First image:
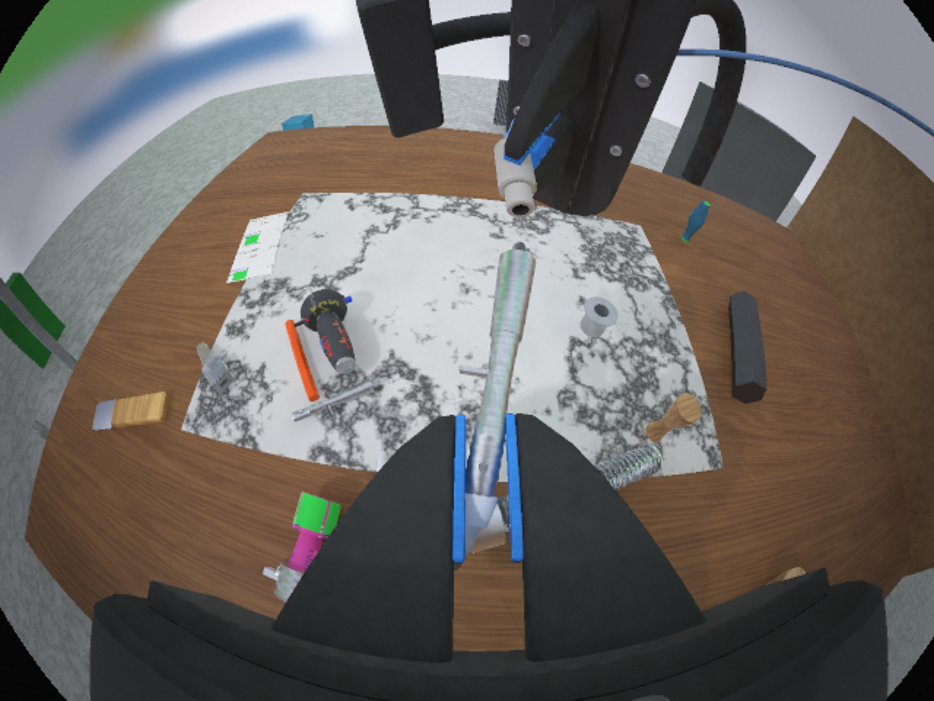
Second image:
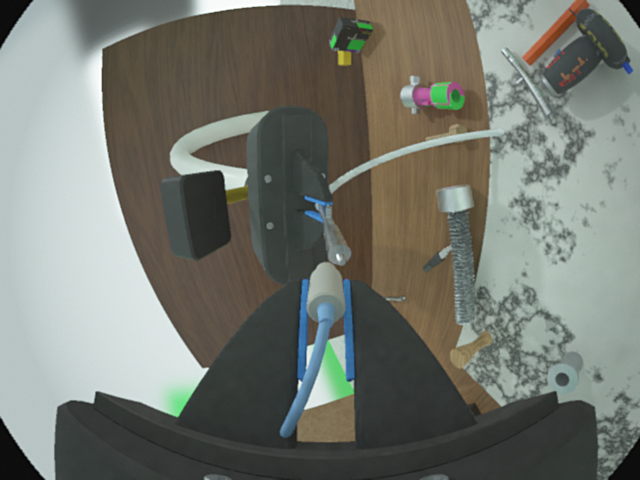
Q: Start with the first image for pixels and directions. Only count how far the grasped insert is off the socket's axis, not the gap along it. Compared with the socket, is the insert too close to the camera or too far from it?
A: Too far
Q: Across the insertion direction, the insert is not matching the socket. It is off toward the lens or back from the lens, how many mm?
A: Back from the lens, 6.0 mm.
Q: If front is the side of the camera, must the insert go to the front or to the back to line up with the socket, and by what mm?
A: To the front, 6.0 mm.
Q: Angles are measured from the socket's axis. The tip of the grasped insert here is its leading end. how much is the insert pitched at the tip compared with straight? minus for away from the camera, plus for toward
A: -10°
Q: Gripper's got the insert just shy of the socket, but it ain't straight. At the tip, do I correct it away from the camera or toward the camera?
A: Toward
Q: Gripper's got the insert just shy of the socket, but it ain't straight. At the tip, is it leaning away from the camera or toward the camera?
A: Away
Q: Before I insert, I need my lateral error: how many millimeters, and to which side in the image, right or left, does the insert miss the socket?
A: 1.3 mm, left
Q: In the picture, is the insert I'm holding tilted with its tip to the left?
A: No
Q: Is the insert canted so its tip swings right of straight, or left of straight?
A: Right
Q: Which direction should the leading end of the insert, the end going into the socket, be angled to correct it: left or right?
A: left
